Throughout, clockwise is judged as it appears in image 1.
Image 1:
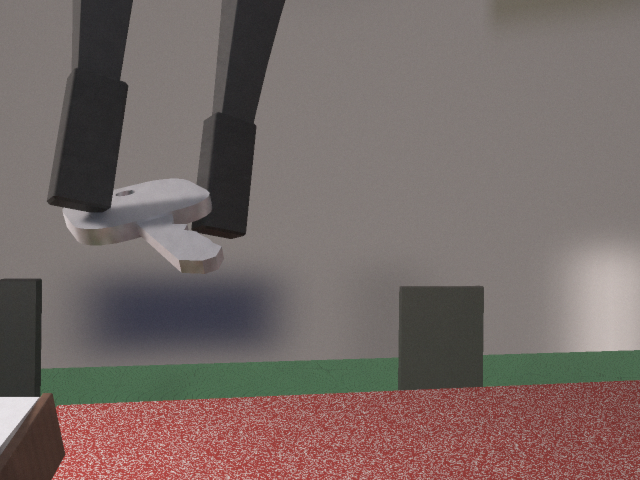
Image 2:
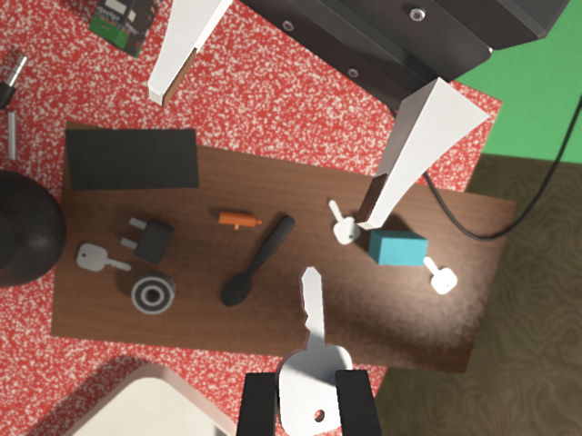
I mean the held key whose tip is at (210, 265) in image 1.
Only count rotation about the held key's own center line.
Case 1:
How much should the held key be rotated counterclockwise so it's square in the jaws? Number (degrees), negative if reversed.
-27
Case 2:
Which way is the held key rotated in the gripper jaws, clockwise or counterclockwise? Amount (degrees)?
27° counterclockwise
